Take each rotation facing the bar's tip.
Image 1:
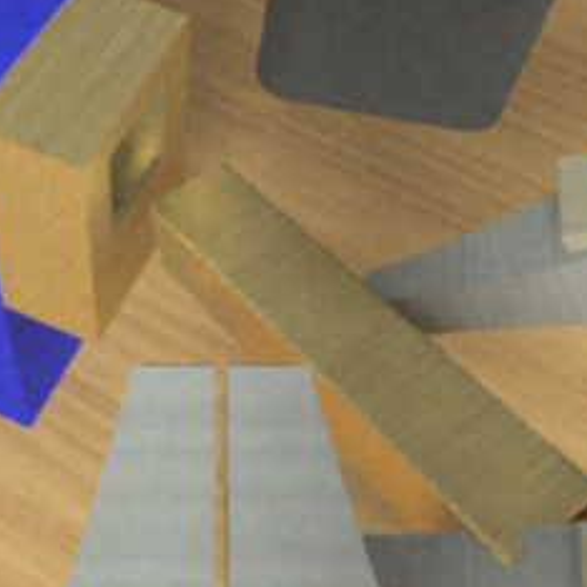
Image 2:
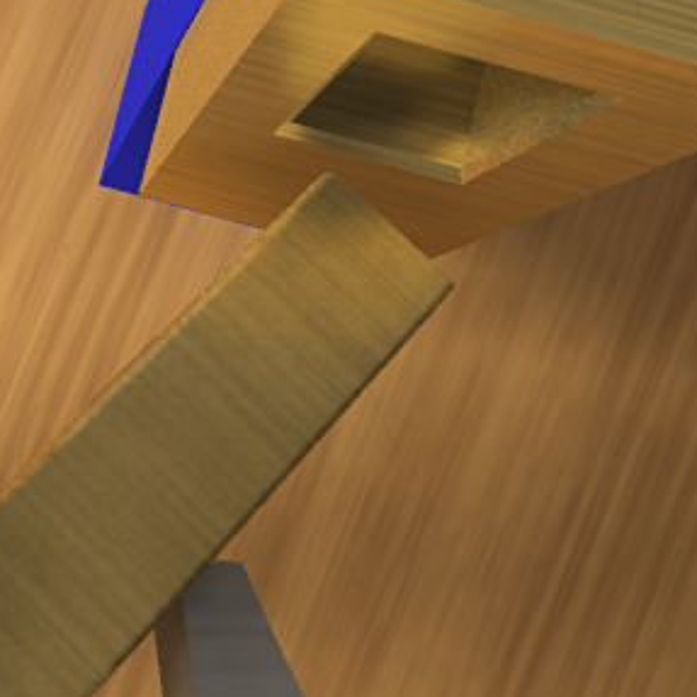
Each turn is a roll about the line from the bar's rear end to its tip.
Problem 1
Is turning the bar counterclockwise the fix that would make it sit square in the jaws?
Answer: no
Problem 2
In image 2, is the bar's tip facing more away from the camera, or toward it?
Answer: away
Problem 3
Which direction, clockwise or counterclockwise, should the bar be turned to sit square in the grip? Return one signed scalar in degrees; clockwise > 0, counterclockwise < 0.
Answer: 10
